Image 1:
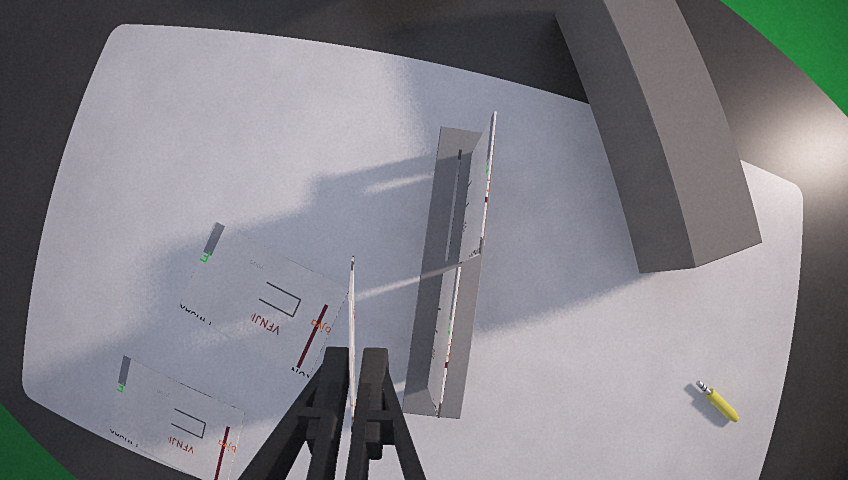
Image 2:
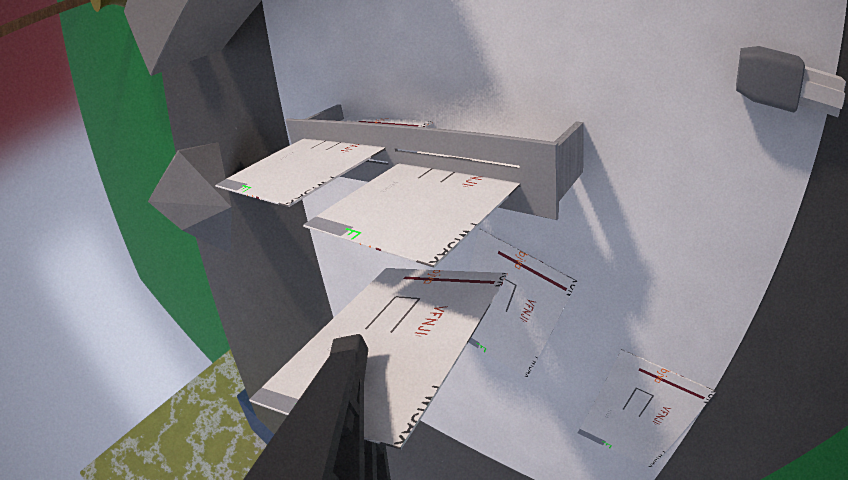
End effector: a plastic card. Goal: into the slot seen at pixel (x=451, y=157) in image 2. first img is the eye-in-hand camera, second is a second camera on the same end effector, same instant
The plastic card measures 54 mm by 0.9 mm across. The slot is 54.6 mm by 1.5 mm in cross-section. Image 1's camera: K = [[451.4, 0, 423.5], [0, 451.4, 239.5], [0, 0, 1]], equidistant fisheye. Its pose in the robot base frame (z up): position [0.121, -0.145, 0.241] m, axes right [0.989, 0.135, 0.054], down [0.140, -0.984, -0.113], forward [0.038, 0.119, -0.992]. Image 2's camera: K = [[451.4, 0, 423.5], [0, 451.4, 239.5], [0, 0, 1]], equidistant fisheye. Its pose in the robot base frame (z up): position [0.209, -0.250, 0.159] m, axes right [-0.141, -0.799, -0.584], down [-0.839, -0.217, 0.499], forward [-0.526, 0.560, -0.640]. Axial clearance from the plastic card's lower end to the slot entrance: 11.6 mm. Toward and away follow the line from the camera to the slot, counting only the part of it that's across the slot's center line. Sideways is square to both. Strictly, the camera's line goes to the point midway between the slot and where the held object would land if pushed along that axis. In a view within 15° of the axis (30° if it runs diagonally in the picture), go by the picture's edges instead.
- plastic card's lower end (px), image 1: (353, 315)
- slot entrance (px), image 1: (450, 332)
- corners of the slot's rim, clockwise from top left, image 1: (456, 275), (460, 276), (444, 388), (441, 388)
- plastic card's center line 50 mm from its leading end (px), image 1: (352, 355)
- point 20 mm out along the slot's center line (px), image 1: (456, 336)
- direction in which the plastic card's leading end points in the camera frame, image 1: [-0.15, -0.10, 0.98]
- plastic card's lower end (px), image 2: (443, 271)
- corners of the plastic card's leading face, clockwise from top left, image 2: (389, 267), (504, 272), (504, 274), (389, 269)
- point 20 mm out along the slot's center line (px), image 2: (419, 179)
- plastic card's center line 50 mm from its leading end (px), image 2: (380, 346)
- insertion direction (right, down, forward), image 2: [0.58, -0.50, 0.64]
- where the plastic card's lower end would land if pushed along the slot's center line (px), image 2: (458, 256)
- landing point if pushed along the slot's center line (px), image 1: (355, 314)
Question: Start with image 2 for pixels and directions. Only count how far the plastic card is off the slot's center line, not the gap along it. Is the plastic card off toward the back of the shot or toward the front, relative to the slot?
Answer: Toward the back
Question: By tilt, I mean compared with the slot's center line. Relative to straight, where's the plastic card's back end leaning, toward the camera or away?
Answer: It's leaning toward the camera.
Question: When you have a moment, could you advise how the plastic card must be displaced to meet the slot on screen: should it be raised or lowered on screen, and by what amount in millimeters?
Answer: Raised, 31.0 mm
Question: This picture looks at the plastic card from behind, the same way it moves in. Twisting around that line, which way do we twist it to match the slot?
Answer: Clockwise.
